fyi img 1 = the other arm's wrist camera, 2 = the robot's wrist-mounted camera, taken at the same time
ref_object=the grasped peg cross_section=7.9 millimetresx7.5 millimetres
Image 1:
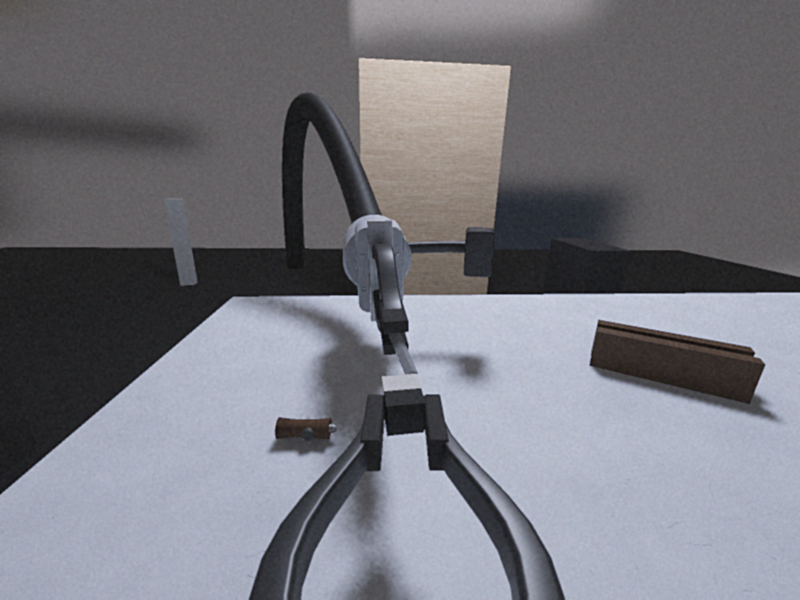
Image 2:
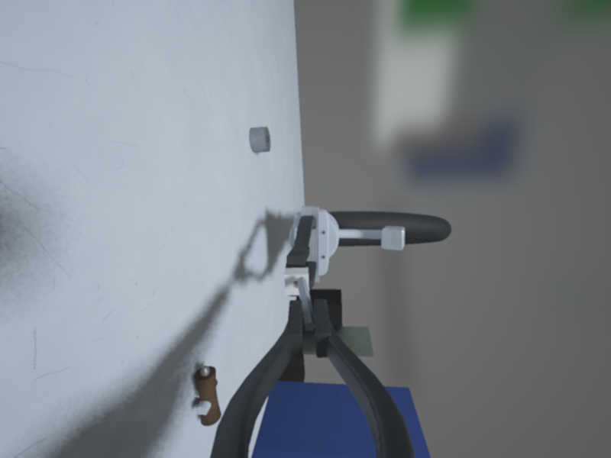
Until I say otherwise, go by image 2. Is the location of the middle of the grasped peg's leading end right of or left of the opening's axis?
Right
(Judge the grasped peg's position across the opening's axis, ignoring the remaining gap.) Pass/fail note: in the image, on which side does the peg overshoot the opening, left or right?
Right
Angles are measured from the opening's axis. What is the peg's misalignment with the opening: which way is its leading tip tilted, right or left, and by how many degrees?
Left, 8 degrees
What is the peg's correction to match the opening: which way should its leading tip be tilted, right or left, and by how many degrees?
Right, 8 degrees
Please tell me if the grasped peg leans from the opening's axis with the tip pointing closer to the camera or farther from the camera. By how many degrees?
Closer, 8°
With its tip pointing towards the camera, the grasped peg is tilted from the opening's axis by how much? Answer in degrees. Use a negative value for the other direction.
8
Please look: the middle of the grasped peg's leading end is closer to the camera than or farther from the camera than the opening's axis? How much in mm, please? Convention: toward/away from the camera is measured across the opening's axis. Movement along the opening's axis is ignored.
Closer, 8.1 mm
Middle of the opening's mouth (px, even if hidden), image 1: (399, 389)
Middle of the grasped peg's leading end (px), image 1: (411, 375)
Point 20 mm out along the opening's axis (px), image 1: (395, 368)
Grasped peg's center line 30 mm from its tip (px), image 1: (397, 343)
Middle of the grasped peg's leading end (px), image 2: (301, 280)
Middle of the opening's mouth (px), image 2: (296, 284)
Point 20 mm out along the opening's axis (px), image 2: (296, 298)
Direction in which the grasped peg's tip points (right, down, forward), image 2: [-0.14, -0.44, 0.89]
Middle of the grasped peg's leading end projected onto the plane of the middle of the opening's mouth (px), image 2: (301, 276)
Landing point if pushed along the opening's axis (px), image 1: (413, 382)
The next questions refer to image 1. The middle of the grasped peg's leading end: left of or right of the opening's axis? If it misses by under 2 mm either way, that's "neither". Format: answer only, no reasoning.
Right
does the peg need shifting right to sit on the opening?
no
